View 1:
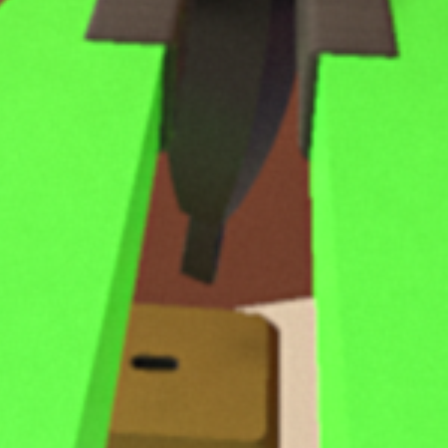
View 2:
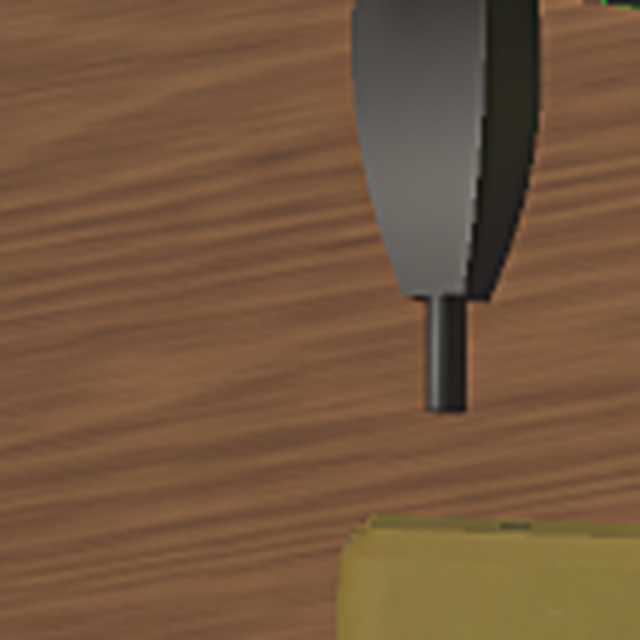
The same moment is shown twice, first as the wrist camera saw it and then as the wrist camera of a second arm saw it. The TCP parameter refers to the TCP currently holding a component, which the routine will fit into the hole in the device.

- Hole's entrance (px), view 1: (154, 363)
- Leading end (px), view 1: (197, 276)
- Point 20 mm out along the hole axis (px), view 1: (172, 194)
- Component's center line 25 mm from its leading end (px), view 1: (234, 64)
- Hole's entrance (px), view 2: (512, 524)
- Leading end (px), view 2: (446, 413)
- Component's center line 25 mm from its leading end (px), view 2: (449, 56)
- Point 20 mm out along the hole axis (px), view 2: (524, 230)
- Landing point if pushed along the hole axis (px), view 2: (441, 519)
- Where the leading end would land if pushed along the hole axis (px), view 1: (190, 335)
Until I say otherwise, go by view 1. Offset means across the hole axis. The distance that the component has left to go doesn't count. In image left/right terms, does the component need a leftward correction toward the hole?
Yes
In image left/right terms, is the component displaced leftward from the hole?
No
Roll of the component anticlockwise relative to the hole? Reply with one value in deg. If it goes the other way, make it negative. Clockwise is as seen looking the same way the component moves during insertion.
-26
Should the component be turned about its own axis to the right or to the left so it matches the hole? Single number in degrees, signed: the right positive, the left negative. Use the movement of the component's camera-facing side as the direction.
+26
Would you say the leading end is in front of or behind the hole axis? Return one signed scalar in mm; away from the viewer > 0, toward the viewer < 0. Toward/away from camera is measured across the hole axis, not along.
+5
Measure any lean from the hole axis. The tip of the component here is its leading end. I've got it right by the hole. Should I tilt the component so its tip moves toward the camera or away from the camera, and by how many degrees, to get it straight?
Tip away from the camera, 2°
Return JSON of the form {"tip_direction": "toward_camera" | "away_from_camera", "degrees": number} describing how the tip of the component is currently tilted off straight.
{"tip_direction": "toward_camera", "degrees": 2}
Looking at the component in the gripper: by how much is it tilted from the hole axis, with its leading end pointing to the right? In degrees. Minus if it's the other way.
-4
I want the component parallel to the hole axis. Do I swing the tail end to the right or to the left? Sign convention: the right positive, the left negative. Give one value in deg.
-4
